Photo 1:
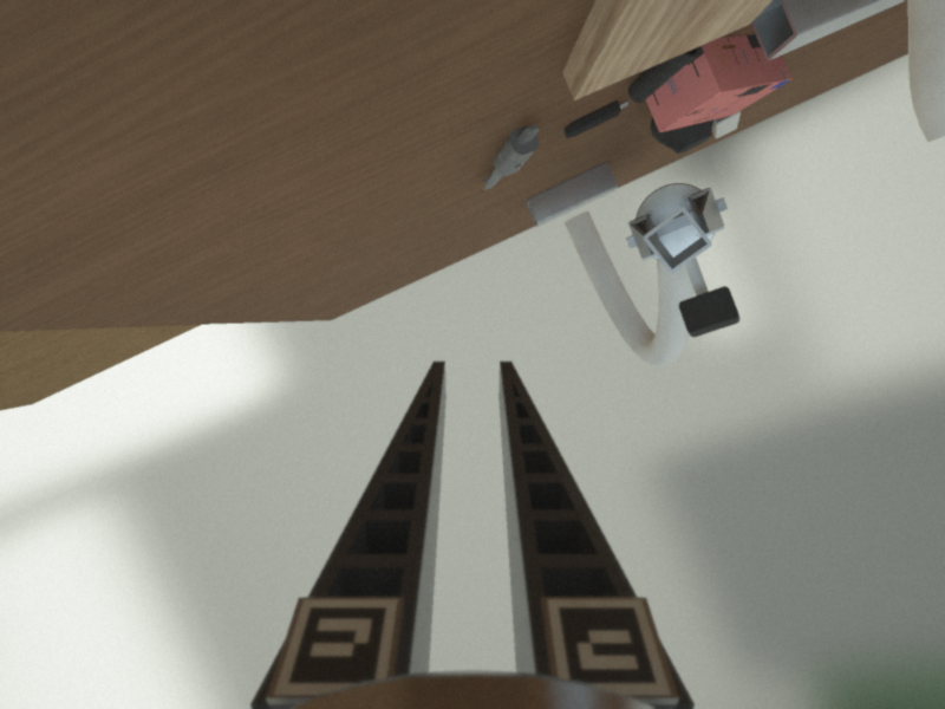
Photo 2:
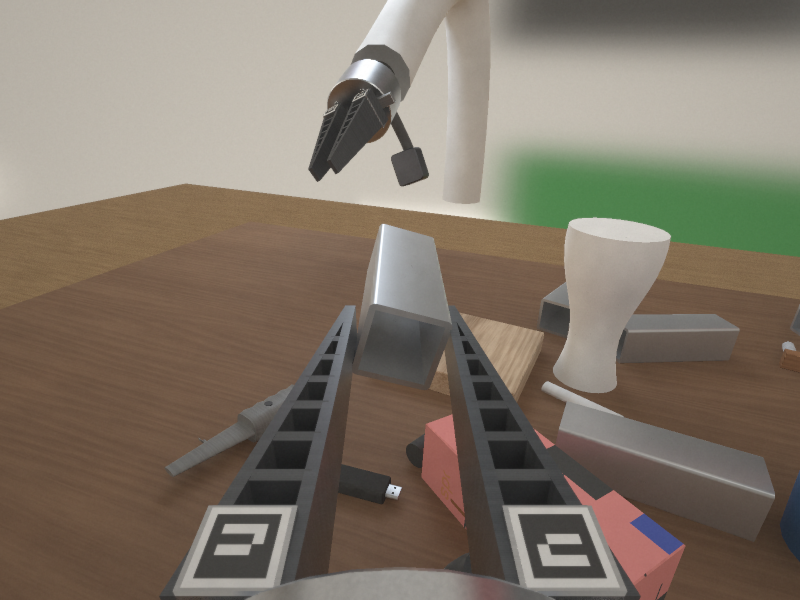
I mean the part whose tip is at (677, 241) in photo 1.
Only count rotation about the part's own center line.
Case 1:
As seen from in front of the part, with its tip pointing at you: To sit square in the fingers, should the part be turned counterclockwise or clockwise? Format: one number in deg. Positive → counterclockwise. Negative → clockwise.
-16
